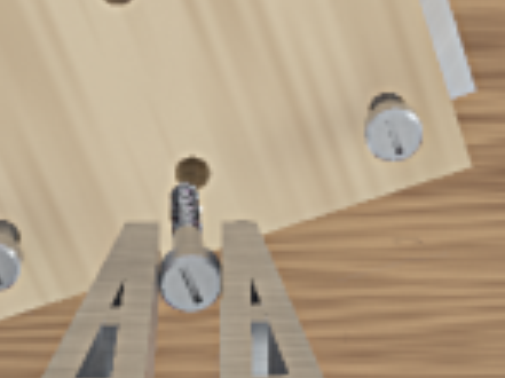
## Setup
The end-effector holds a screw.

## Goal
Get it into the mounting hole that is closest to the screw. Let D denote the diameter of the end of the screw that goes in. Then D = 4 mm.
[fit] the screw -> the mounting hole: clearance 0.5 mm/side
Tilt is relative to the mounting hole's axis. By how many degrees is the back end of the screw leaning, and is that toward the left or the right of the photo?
3.5°, toward the right.
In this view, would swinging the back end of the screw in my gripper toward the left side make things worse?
No
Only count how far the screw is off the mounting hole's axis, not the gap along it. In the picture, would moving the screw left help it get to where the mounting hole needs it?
No
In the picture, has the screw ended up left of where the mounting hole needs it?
Yes
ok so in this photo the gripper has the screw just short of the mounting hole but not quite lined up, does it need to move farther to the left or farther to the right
farther to the right
